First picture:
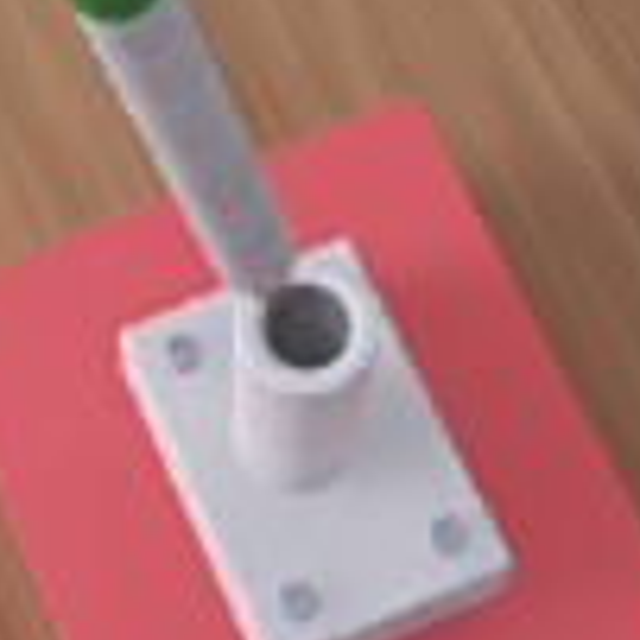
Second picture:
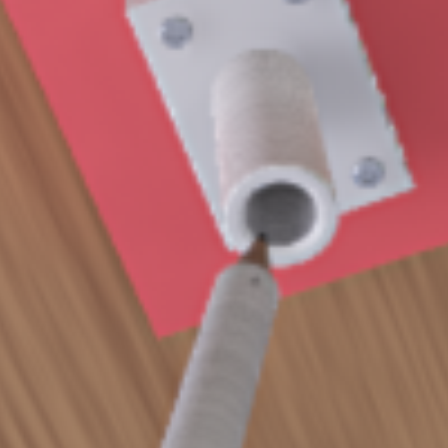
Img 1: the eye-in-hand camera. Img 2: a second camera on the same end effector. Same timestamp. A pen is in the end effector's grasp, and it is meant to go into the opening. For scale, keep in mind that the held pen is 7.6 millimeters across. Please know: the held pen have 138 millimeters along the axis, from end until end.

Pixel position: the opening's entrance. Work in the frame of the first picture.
[308, 323]
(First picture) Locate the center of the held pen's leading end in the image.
[283, 310]
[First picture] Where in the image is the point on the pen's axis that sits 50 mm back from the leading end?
[177, 100]
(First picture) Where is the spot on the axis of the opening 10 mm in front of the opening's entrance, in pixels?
[311, 288]
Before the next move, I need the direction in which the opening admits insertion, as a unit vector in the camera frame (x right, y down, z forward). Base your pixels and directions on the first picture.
[0.05, 0.42, 0.91]
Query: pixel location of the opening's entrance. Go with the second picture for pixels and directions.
[281, 217]
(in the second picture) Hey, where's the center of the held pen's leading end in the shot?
[263, 234]
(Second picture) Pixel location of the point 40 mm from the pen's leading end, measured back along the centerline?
[212, 410]
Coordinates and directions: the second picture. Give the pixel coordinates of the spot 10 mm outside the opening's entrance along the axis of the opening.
[287, 256]
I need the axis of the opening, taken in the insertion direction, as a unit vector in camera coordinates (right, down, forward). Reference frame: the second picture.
[0.07, -0.44, 0.90]
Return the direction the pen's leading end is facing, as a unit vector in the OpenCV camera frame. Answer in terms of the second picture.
[0.26, -0.41, 0.87]
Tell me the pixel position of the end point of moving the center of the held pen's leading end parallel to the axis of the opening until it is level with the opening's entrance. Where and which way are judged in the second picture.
[260, 218]
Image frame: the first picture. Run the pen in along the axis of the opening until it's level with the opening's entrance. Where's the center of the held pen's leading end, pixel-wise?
[281, 324]
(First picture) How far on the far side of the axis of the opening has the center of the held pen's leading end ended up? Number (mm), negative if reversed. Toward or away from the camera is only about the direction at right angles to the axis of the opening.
-0.5
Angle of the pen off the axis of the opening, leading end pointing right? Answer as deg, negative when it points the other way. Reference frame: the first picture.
11
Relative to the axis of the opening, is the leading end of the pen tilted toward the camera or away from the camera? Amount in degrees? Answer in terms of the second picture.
Away, 3°
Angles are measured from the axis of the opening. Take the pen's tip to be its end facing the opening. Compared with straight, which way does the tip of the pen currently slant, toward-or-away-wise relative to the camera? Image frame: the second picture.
Away from the camera
